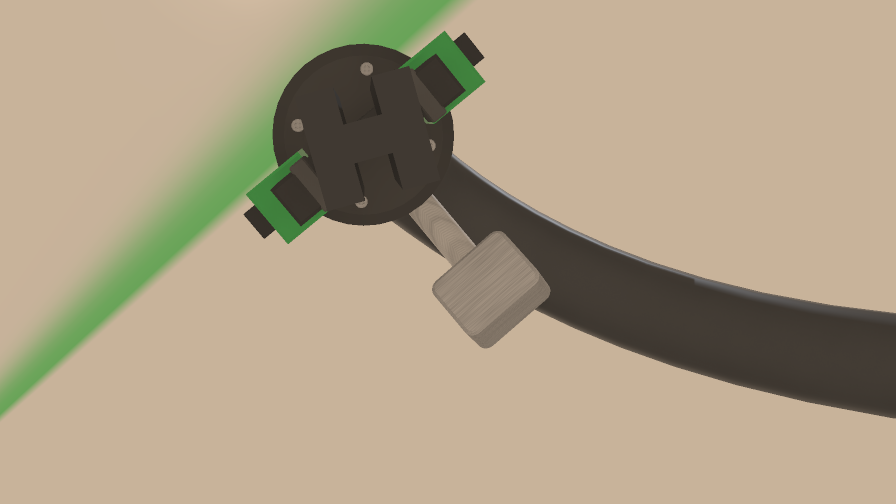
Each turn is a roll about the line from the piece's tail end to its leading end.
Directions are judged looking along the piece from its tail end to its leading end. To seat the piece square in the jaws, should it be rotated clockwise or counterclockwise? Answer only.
Clockwise
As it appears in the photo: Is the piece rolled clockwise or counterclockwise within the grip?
Clockwise
